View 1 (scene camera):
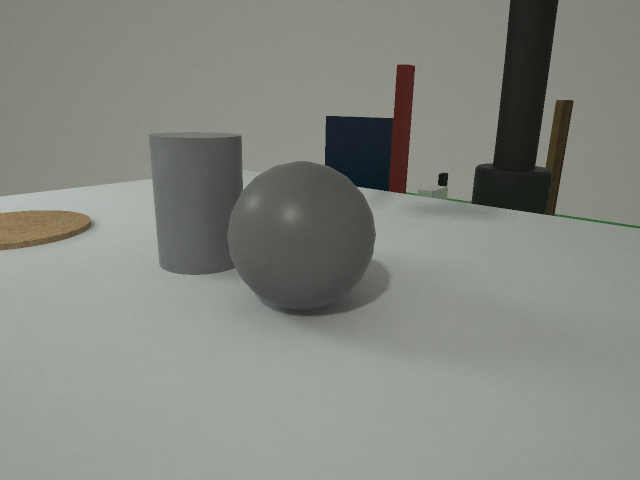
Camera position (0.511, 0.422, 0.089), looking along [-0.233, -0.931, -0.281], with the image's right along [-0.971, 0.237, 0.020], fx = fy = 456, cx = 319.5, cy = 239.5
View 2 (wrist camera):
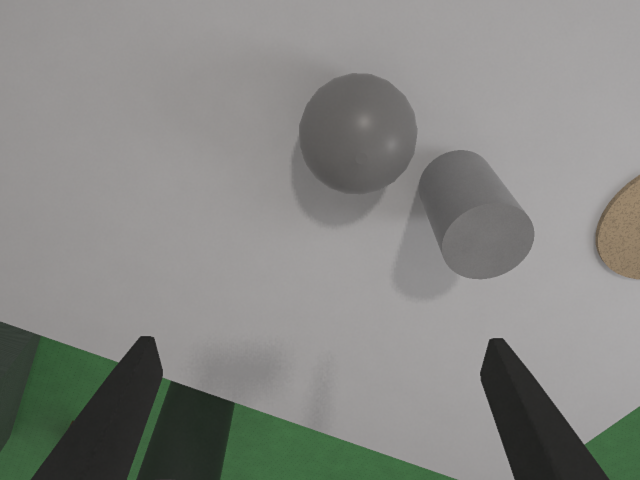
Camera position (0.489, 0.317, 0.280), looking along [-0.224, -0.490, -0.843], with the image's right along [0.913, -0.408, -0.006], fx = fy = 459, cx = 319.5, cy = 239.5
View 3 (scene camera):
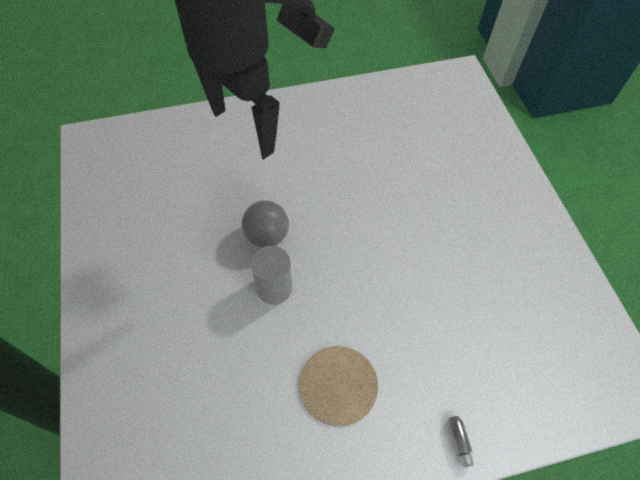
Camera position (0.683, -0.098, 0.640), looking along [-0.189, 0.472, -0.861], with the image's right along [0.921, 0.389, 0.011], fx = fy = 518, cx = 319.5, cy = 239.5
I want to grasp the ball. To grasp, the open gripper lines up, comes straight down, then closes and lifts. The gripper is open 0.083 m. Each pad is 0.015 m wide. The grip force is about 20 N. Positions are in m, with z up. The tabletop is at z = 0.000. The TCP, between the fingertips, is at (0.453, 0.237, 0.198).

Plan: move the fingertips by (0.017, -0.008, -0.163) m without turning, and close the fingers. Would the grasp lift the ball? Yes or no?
Yes
